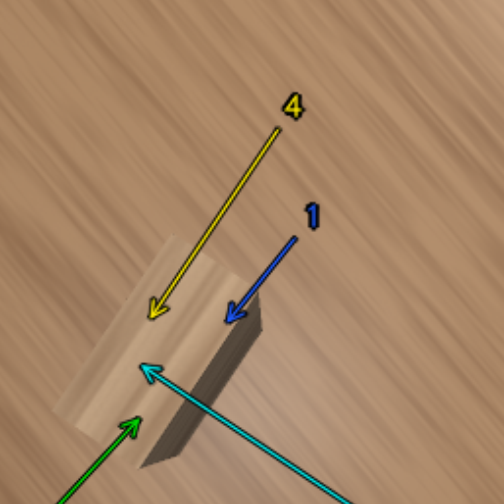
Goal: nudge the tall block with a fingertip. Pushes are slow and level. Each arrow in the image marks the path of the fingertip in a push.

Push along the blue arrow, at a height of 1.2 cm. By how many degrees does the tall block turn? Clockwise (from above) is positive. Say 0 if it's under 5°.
0
